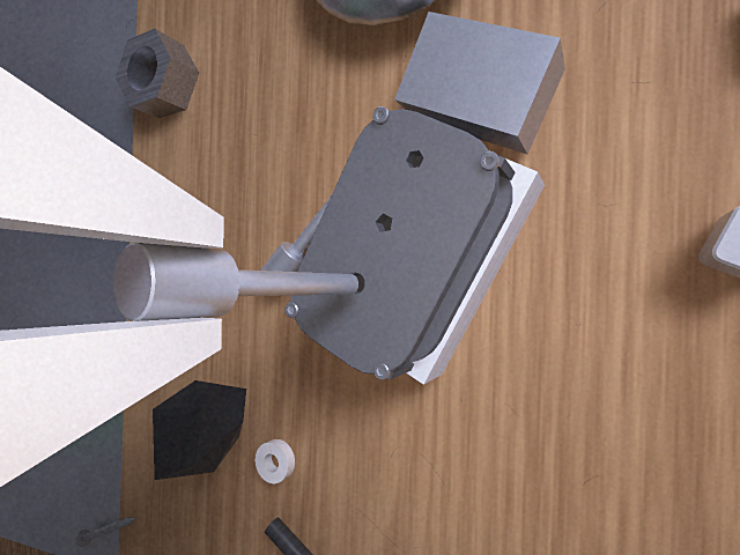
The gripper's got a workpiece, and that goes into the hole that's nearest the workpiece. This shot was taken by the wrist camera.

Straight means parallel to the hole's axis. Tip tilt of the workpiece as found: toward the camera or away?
As found, the tip is tilted 10° toward the camera.
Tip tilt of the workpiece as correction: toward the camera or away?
As correction, the tip should be tilted 10° away from the camera.
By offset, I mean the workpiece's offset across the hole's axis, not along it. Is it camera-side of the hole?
Yes.
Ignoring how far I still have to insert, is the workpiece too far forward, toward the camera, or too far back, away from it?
It's too far forward.
